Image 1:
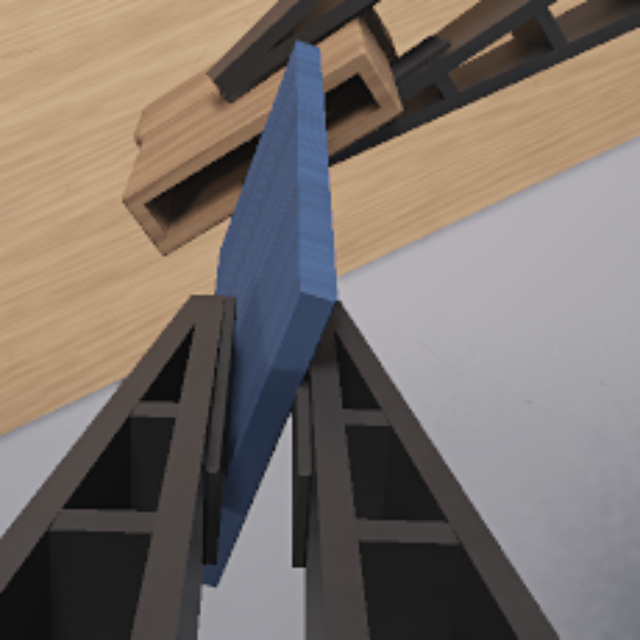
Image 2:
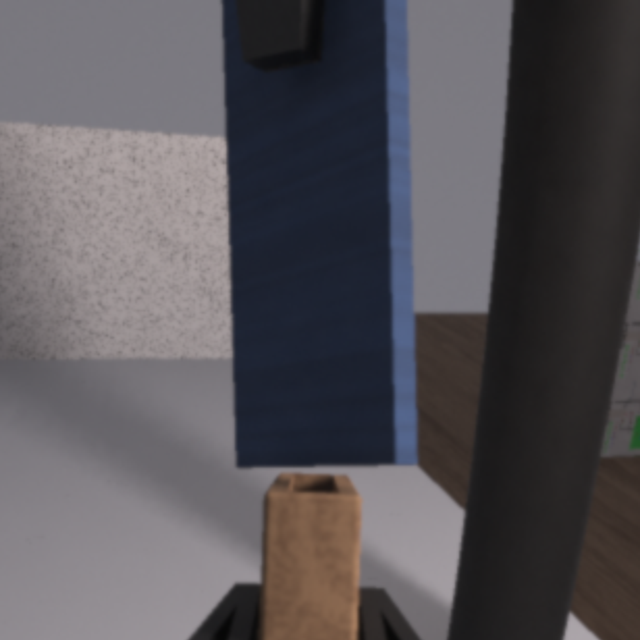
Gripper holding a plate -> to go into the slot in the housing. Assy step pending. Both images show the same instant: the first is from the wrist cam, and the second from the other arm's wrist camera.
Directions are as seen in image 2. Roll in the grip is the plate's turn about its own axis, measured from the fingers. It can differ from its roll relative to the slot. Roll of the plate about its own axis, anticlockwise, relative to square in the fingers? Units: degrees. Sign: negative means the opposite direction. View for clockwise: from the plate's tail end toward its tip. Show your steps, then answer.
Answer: Across its tip, its midline runs from (307, 467) to (327, 466)
Square in the fingers, that would run from (310, 467) to (325, 466)
So it's rolled about 17° clockwise
So: -17
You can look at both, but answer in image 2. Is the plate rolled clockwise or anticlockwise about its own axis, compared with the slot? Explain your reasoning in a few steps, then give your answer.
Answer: Across its tip, its midline runs from (307, 467) to (327, 466)
Matched to the slot, that would run from (304, 467) to (330, 466)
So it's rolled about 38° anticlockwise
So: anticlockwise
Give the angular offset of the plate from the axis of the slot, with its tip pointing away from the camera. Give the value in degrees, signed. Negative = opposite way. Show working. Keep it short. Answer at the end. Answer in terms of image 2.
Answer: If it were straight, the plate would be seen about 87° from end-on
It's seen about 90° from end-on
Its tail end leans 90 - 87 = 3° further from the camera, so its tip points nearer to the camera
So: -3
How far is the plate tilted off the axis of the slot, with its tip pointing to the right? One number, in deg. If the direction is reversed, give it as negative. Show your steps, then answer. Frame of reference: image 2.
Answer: Tip at (317, 466)
30 mm back along its center line: (310, 207)
If it were straight, that would be at (327, 205)
The difference has a component of 16.4 px to the left
At about 8.68 px/mm, that's 16.4 / 8.68 = 1.9 mm
Its tail end leans asin(1.9 / 30) = 4° that way, so its tip points to the right
So: 4
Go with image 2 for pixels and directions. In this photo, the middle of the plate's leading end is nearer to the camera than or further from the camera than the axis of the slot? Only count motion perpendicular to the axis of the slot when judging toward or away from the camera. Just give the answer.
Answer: nearer
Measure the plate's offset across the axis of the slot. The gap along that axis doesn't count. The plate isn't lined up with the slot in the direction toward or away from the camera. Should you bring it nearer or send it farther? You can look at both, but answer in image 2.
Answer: Farther
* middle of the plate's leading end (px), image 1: (267, 153)
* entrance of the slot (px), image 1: (260, 156)
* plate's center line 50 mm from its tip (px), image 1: (258, 368)
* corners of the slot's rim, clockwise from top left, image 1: (143, 204), (358, 72), (381, 107), (167, 237)
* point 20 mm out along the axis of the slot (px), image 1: (256, 213)
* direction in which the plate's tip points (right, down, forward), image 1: [-0.01, -0.45, 0.89]
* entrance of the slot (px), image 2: (313, 482)
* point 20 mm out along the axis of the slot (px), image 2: (319, 311)
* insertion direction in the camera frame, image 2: [-0.04, 1.00, 0.08]
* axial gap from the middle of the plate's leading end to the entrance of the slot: 1.9 mm
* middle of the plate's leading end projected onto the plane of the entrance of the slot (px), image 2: (317, 483)
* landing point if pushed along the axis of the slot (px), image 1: (268, 148)
